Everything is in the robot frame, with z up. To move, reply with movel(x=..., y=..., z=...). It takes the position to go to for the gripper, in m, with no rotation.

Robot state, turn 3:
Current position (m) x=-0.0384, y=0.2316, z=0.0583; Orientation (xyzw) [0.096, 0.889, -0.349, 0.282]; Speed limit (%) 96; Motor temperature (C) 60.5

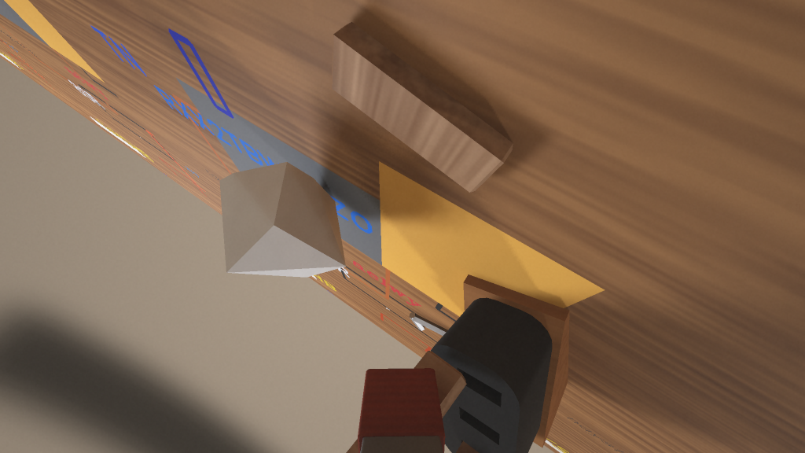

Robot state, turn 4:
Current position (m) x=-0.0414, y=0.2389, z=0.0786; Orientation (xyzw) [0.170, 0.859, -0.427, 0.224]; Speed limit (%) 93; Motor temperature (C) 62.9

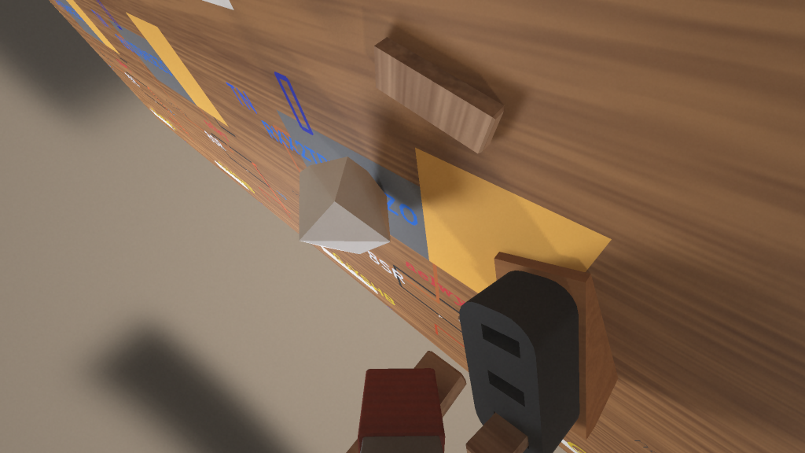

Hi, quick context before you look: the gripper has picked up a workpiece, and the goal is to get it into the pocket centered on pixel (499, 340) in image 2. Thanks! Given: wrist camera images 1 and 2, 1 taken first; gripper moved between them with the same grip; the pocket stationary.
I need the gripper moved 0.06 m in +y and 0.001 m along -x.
movel(x=-0.0424, y=0.2989, z=0.0786)
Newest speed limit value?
93%
